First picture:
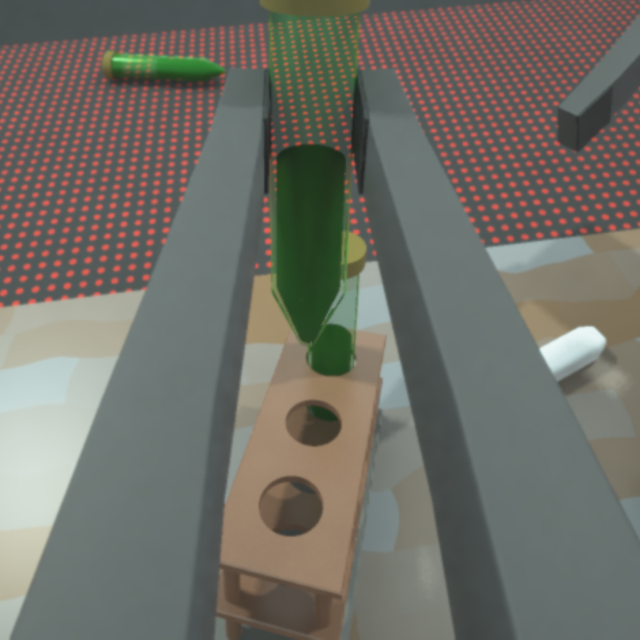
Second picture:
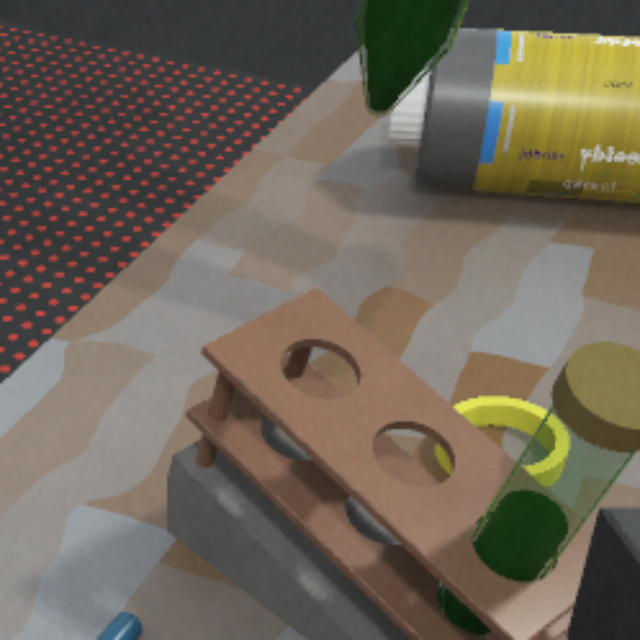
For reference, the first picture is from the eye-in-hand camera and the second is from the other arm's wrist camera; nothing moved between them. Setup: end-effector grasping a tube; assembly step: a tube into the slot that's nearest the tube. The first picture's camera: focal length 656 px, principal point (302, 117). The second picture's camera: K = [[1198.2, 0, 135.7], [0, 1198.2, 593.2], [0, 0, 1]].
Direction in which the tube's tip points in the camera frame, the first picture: [-0.01, 0.92, 0.40]
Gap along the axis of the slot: 68.5 mm
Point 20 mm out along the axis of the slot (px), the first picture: (291, 457)
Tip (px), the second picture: (377, 109)
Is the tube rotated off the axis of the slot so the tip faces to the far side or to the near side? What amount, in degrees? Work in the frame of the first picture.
0°
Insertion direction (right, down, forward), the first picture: [-0.01, 0.92, 0.40]
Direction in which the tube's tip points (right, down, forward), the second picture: [-0.13, 0.55, 0.83]
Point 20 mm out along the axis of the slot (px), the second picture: (343, 306)
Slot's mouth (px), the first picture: (291, 504)
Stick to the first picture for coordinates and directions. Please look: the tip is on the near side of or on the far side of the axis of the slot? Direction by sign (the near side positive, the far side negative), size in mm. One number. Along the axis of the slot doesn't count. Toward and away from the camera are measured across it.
+5.8
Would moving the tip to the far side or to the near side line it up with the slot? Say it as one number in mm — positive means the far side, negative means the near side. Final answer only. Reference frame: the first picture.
+5.8
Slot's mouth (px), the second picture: (320, 368)
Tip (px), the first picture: (307, 339)
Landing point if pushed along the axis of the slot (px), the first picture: (302, 523)
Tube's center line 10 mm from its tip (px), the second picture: (393, 61)
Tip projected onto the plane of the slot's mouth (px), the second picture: (292, 363)
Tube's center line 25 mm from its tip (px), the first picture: (308, 256)
